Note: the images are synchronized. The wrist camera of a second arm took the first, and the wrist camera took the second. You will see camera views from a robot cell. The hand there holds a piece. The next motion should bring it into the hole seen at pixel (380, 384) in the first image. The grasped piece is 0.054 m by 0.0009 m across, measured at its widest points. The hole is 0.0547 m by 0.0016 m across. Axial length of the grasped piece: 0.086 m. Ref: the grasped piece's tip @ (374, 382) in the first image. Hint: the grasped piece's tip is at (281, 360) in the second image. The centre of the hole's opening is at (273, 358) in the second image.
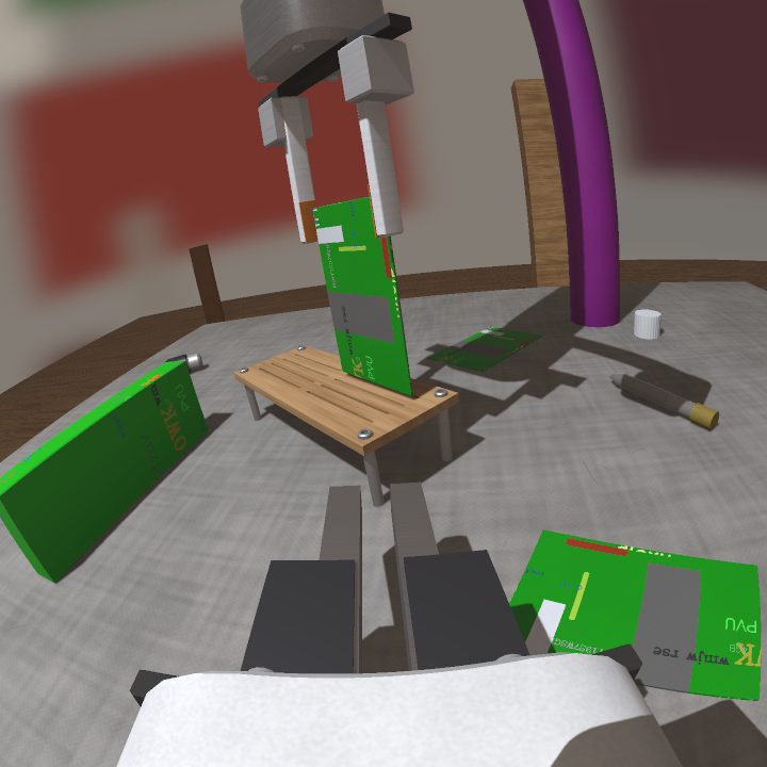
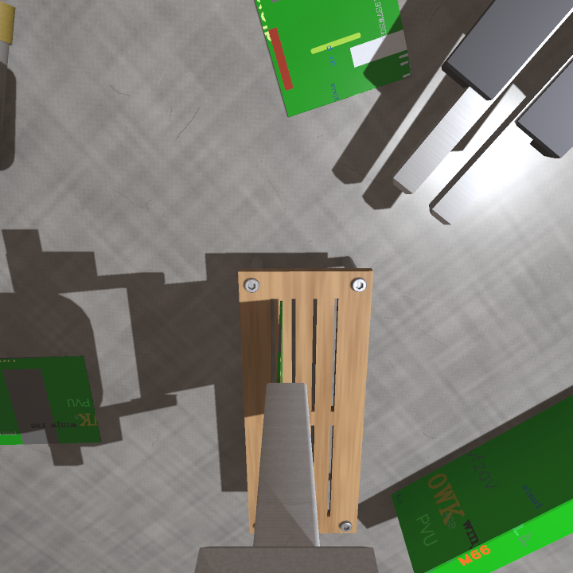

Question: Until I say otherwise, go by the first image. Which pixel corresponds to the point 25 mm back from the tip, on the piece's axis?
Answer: (366, 333)

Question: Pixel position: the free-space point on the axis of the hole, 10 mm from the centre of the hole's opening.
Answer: (377, 365)

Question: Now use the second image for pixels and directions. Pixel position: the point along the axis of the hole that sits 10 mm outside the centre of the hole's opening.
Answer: (272, 370)

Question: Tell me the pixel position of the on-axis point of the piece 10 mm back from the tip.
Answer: (281, 372)

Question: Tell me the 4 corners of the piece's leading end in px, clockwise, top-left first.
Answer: (280, 303), (282, 303), (282, 411), (280, 411)

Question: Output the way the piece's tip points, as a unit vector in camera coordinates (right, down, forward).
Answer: [0.00, -0.33, 0.95]

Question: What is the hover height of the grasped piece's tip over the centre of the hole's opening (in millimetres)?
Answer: 2.7

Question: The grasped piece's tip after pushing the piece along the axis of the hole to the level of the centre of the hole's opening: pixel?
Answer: (281, 357)

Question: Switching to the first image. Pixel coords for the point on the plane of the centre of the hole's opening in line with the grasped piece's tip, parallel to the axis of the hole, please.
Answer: (375, 387)

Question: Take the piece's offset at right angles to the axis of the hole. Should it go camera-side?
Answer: No.

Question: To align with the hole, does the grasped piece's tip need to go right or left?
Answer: Right

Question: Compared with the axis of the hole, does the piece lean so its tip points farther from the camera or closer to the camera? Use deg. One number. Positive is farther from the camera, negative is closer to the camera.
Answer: -0.1
